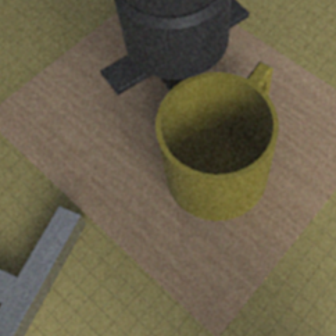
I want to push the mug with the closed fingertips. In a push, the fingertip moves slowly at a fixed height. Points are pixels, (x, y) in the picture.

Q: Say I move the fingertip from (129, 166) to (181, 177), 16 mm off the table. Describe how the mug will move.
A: It slides, and turns counterclockwise by about 15° (seen from above).
